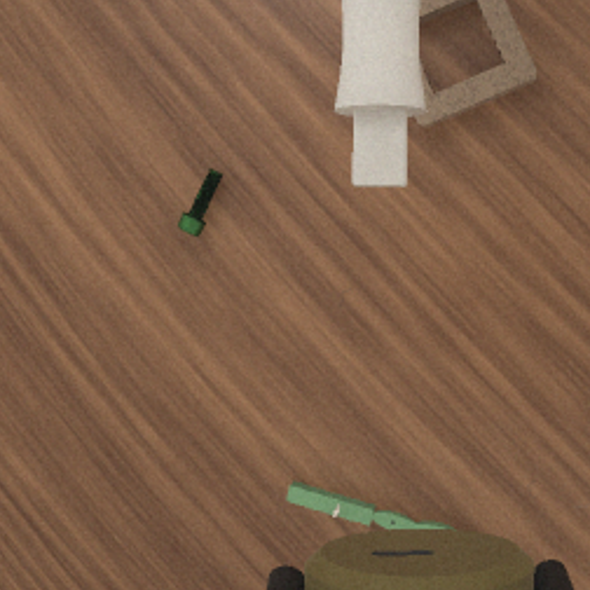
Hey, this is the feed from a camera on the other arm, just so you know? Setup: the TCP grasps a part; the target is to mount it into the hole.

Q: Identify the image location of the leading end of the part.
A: (380, 186)
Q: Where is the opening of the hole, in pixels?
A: (402, 553)
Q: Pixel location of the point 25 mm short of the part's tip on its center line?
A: (381, 14)
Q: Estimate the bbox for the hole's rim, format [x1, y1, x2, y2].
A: [374, 550, 431, 555]
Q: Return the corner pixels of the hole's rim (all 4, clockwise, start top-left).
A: (374, 551), (430, 550), (431, 554), (374, 555)
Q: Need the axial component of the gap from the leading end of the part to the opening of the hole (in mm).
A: 51 mm
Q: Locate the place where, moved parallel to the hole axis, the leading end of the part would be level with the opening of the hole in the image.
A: (378, 556)
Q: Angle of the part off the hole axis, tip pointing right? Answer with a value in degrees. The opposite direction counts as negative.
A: -1
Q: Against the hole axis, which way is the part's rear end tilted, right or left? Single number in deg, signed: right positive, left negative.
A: 1
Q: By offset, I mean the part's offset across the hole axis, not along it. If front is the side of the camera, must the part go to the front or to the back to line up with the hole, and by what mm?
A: To the back, 2 mm.
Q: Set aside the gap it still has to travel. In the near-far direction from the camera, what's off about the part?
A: It's too near the camera.
